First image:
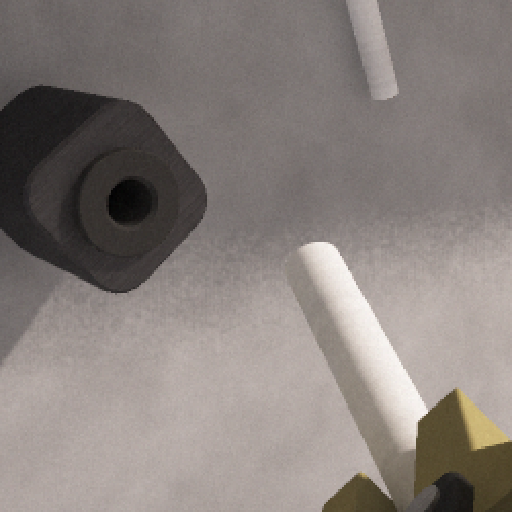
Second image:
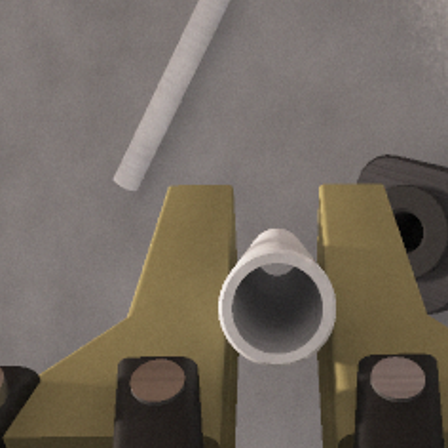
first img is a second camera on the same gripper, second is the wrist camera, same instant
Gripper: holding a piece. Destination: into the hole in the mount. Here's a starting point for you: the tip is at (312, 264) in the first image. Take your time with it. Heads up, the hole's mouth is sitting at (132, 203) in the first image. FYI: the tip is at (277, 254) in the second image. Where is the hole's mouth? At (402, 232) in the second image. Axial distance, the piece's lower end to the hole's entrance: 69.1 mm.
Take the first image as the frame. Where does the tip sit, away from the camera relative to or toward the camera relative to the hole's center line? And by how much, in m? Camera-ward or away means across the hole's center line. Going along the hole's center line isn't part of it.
toward, 0.004 m
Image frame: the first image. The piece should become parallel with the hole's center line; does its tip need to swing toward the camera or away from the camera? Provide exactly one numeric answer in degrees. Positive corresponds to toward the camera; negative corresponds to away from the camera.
+7
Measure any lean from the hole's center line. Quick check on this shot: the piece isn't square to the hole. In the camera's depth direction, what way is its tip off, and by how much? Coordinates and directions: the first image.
Away from the camera, 7°
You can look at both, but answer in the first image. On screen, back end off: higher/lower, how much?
Lower, 29°
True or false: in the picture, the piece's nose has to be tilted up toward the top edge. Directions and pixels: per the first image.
False
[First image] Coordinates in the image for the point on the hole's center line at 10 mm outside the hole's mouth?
(154, 211)
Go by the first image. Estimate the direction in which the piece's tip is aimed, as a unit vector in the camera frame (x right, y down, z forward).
[-0.42, -0.60, 0.68]
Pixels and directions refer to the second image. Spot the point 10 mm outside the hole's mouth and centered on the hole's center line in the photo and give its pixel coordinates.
(388, 232)
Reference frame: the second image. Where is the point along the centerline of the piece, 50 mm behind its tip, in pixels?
(277, 276)
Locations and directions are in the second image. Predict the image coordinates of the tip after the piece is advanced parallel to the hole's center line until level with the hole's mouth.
(404, 247)
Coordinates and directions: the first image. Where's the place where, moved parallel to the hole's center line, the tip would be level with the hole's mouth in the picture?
(117, 198)
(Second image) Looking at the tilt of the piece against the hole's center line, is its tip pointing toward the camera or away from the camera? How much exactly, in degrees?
away, 29°
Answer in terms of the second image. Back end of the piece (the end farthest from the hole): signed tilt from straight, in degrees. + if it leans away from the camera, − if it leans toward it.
-29°
